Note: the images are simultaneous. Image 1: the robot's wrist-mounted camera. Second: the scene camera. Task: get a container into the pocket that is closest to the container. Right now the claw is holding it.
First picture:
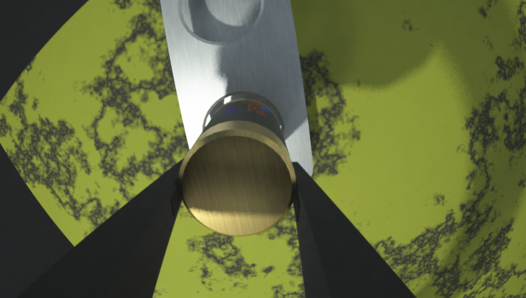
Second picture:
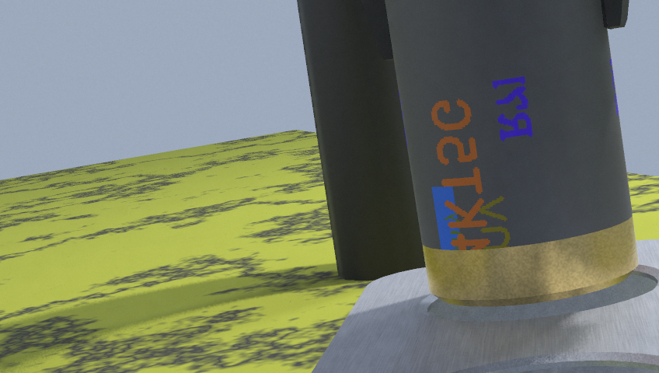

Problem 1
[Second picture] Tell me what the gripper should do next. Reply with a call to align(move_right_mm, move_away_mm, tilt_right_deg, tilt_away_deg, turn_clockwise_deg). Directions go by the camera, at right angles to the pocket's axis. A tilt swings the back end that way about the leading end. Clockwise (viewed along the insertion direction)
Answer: align(1.3, 0.0, 0, 0, 0)
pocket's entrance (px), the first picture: (243, 132)
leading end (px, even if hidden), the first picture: (244, 132)
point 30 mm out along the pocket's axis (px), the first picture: (240, 145)
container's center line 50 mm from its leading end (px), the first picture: (241, 157)
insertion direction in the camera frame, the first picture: [-0.02, -0.31, 0.95]
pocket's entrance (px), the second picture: (540, 290)
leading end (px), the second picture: (533, 283)
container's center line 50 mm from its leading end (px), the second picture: (503, 71)
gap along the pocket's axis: 1.8 mm
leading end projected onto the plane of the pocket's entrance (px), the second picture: (534, 290)
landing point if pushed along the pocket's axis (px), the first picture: (244, 132)
